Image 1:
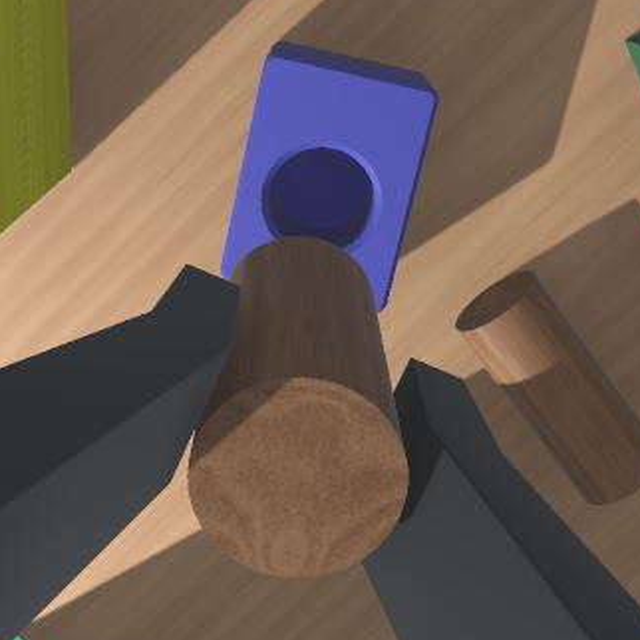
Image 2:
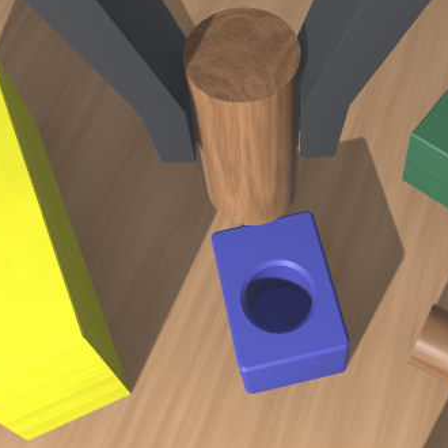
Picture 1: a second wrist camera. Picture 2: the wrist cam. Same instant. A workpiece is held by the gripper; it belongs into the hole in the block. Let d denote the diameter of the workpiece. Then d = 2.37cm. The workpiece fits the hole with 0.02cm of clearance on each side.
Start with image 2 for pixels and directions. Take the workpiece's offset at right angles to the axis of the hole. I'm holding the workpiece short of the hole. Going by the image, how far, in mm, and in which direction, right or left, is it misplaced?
3.4 mm, left

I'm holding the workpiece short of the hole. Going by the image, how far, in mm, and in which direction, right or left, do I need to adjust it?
3.4 mm, right

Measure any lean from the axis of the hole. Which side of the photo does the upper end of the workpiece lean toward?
The right.
